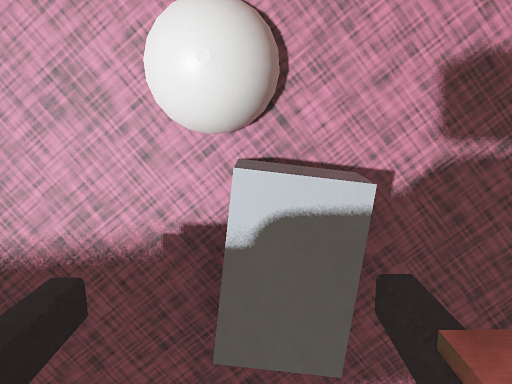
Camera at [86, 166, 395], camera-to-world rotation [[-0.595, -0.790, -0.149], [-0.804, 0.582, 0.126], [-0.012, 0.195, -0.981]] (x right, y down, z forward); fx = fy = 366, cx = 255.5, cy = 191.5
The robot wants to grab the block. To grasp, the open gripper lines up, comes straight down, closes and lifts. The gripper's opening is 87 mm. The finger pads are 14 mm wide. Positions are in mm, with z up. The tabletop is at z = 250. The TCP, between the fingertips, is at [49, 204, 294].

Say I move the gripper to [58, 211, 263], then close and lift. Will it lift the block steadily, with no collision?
No

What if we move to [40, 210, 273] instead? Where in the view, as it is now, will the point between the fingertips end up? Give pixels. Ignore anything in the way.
[236, 295]

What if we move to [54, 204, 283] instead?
[222, 269]
